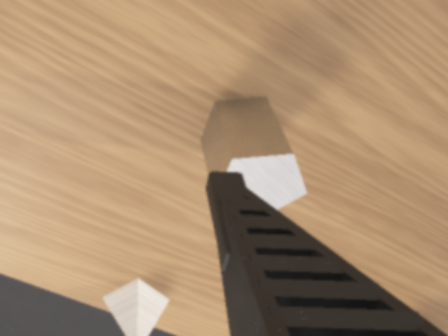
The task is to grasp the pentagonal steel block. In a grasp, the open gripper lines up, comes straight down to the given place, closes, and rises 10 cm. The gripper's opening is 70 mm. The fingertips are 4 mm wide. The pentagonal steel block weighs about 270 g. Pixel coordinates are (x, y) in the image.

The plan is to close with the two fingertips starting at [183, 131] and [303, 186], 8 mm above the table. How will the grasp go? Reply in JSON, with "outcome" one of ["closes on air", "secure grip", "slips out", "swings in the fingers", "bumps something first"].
{"outcome": "secure grip"}
